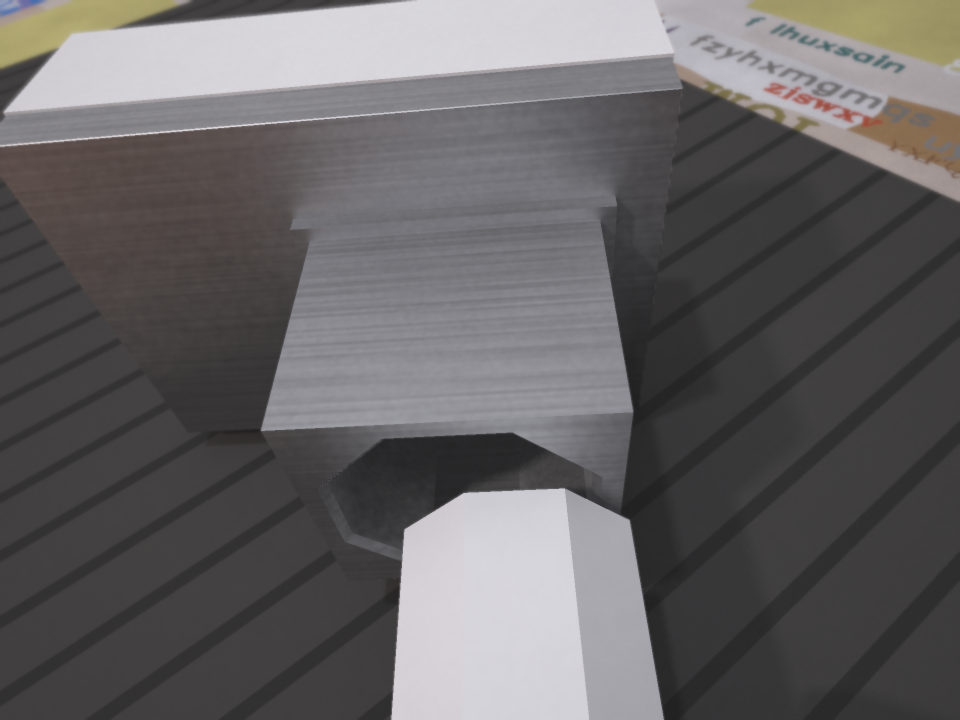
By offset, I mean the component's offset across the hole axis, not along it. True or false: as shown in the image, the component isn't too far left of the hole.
True
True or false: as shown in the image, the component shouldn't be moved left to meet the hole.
False
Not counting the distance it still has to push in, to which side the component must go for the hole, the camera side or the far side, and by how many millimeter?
To the camera side, 6 mm.
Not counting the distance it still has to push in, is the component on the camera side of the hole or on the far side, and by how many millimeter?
On the far side, 6 mm.
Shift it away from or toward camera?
Toward
